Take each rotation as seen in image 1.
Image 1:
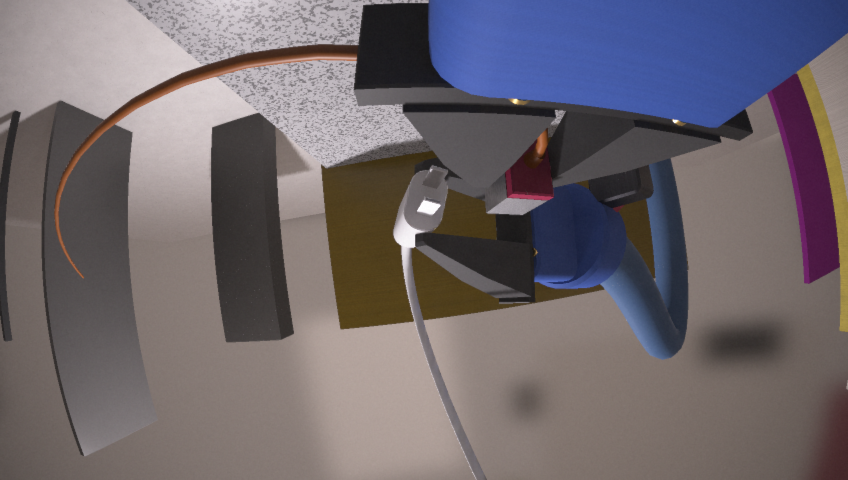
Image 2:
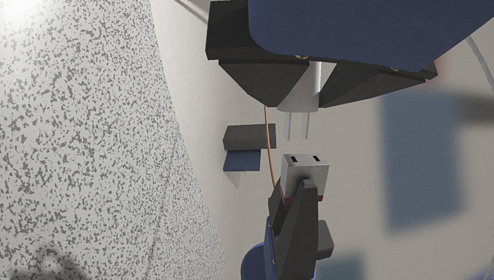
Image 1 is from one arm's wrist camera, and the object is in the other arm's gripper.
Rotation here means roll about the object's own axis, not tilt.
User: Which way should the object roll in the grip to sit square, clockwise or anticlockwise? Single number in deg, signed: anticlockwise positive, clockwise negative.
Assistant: 13.3

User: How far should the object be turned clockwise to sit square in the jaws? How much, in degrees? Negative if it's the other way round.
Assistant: -13.3
